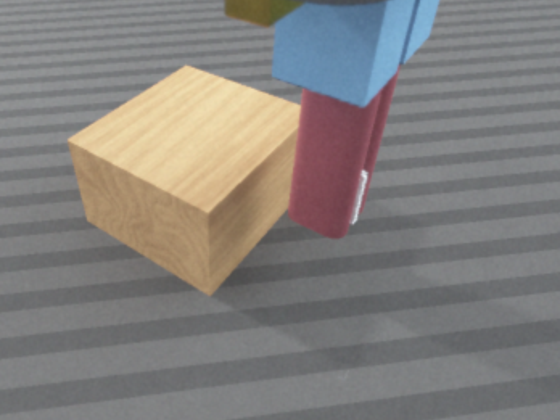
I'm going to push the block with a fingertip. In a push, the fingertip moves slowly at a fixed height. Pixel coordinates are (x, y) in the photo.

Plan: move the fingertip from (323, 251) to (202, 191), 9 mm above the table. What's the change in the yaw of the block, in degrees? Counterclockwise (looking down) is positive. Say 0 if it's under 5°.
0
